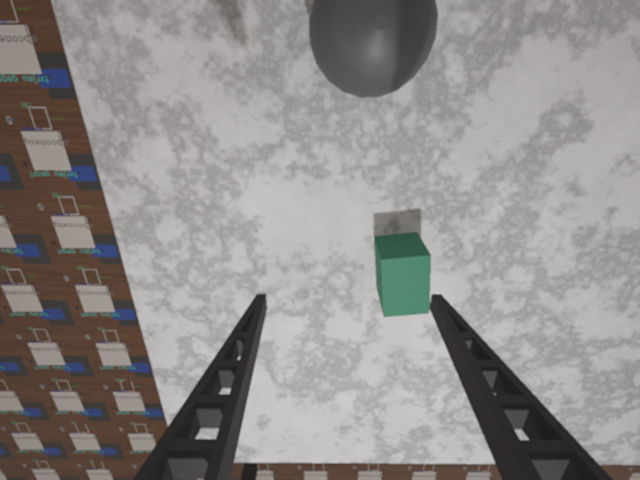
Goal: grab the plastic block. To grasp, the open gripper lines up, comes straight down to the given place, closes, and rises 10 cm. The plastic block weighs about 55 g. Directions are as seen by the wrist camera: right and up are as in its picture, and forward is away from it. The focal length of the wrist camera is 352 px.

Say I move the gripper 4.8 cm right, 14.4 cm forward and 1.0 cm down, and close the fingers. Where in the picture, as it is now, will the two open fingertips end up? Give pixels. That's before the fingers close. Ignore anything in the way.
(356, 281) and (434, 281)

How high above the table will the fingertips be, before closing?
1.1 cm

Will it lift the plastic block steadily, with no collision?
Yes
